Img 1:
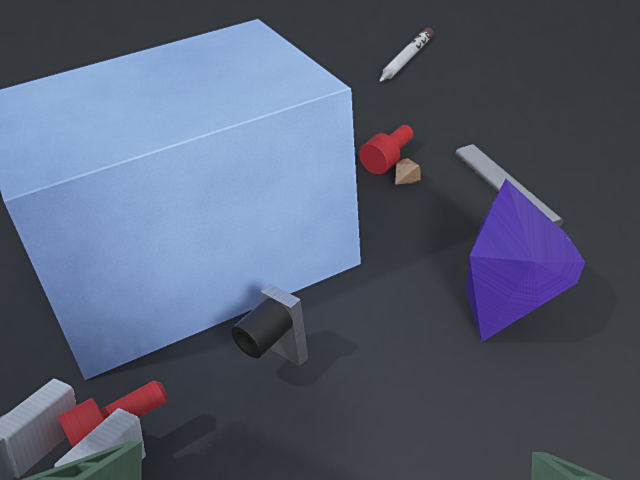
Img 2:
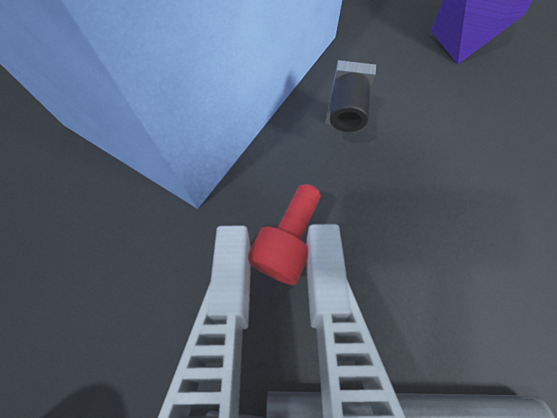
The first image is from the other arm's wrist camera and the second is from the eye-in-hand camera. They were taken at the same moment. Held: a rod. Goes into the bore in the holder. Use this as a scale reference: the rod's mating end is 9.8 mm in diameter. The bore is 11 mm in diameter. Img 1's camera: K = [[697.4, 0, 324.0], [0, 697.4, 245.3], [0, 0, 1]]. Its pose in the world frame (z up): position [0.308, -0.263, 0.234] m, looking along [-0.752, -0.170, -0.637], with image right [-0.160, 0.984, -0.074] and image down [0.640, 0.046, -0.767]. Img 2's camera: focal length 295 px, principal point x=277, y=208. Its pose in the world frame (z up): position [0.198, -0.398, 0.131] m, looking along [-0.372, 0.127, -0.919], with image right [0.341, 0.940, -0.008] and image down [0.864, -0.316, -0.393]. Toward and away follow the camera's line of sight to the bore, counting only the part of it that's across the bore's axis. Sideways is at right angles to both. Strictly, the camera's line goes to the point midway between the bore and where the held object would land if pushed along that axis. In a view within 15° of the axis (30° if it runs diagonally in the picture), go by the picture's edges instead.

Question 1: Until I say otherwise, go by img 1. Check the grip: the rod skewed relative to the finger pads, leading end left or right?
Right
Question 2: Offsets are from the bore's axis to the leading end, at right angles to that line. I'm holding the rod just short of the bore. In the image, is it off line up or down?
up
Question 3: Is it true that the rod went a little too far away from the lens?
Yes
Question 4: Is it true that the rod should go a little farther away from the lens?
No
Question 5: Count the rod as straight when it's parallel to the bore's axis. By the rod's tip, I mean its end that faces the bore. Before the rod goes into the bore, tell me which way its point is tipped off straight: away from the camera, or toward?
Toward
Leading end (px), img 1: x=163, y=389
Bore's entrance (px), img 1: x=245, y=342
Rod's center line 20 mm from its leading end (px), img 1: x=114, y=416
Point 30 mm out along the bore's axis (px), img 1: x=190, y=391
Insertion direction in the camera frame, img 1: [0.63, -0.53, 0.57]
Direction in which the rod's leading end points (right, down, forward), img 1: [0.82, -0.42, 0.40]
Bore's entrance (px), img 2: x=348, y=120
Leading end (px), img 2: x=310, y=189
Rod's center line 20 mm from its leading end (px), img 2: x=290, y=231
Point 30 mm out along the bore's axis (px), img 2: x=342, y=180
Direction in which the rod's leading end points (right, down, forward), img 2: [0.44, -0.83, 0.34]
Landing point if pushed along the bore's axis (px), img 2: x=320, y=122
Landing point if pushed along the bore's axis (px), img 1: x=225, y=335
